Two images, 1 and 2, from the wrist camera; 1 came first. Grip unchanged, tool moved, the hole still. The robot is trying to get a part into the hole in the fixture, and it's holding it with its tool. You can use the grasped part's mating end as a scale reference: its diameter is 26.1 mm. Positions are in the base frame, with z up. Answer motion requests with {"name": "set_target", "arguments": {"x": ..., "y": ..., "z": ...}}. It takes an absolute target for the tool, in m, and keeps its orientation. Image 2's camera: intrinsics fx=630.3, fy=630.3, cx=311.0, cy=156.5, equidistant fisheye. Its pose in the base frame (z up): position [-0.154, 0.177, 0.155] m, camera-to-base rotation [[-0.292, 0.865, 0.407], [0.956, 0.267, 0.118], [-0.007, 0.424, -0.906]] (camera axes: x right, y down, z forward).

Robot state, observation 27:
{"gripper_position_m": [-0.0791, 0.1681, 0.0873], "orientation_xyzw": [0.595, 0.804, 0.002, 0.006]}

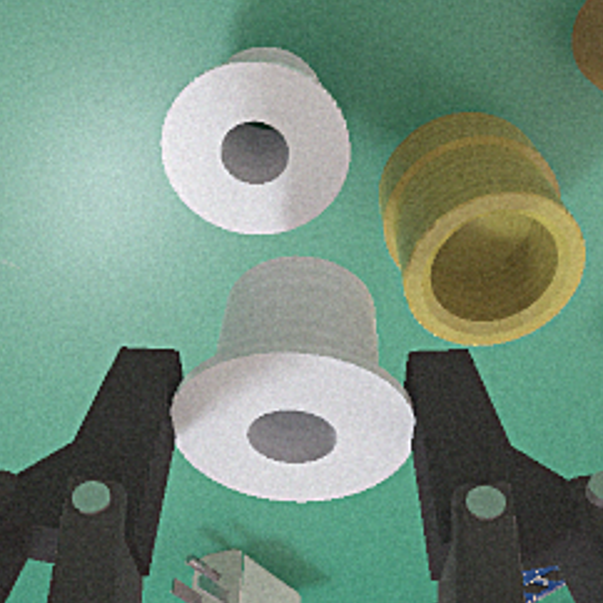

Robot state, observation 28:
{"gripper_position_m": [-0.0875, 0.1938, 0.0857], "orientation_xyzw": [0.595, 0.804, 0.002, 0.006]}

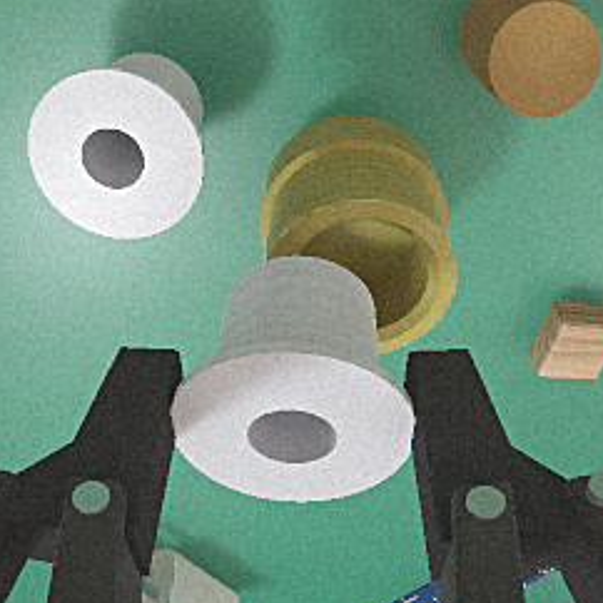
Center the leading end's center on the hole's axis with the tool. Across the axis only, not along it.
{"name": "set_target", "arguments": {"x": -0.0900, "y": 0.2047, "z": 0.0857}}
